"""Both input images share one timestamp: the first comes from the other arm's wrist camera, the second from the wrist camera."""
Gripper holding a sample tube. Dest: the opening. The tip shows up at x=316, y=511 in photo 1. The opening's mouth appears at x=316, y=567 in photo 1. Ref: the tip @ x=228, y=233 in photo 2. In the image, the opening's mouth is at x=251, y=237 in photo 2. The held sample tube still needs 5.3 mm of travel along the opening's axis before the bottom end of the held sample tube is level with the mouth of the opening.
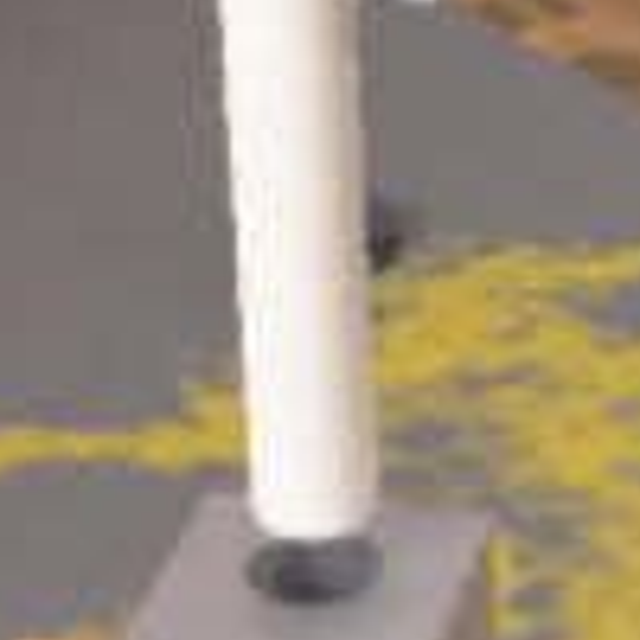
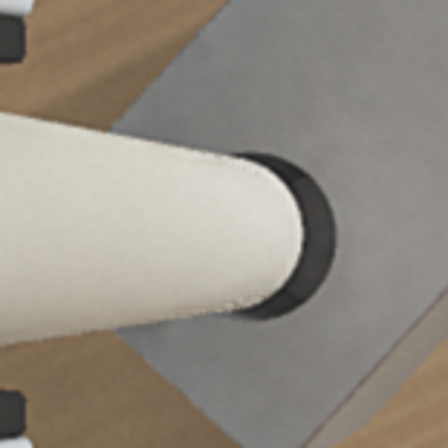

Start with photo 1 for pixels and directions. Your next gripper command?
It's lined up and straight, so push it straight in.
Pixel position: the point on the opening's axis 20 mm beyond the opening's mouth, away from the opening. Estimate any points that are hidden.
x=303, y=354
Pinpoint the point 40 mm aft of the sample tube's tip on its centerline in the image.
x=291, y=63
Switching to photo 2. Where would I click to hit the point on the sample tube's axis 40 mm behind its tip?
x=9, y=229
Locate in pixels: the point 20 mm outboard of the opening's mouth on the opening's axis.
x=173, y=235
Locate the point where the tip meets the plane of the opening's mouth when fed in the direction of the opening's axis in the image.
x=247, y=234
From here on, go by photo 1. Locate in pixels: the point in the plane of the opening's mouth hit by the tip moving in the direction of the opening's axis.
x=320, y=567
